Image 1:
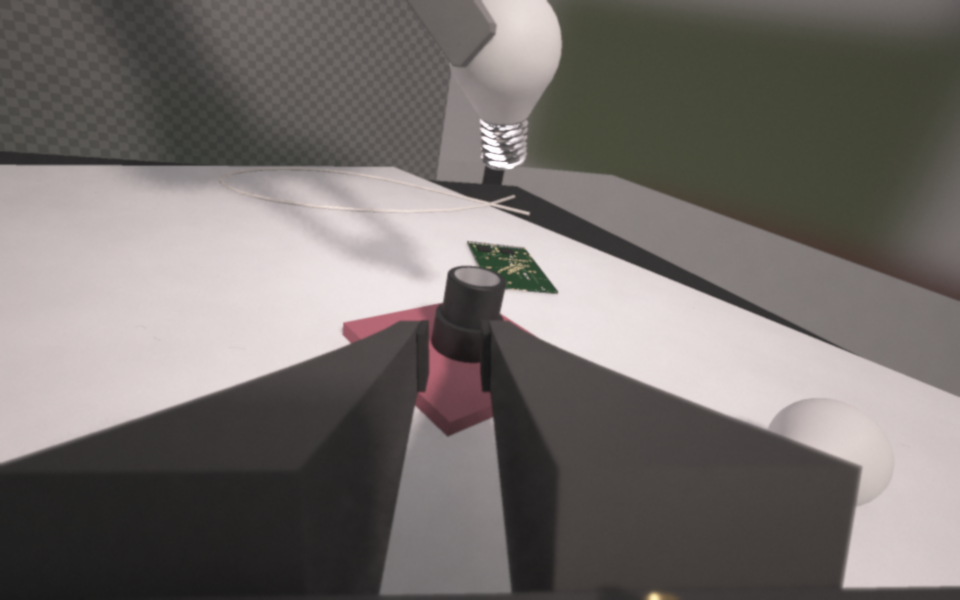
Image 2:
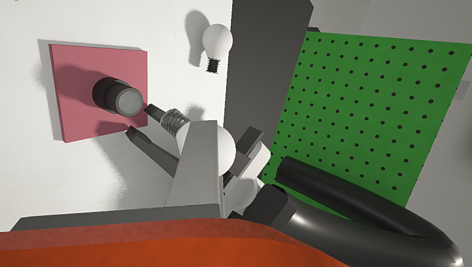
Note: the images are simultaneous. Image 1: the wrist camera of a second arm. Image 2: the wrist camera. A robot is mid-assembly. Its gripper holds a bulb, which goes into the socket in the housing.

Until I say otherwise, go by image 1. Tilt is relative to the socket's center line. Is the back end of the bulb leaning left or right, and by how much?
Left, 10°
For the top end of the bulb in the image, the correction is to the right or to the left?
right
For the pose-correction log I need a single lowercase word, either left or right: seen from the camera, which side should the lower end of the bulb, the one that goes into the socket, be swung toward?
left
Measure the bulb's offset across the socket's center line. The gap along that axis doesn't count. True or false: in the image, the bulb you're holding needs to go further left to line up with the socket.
True
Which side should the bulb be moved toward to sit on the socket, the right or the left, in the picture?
left
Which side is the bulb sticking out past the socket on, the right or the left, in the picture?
right
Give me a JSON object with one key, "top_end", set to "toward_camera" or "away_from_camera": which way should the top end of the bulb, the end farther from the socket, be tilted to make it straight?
{"top_end": "away_from_camera"}
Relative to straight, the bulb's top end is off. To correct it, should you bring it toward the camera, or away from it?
away
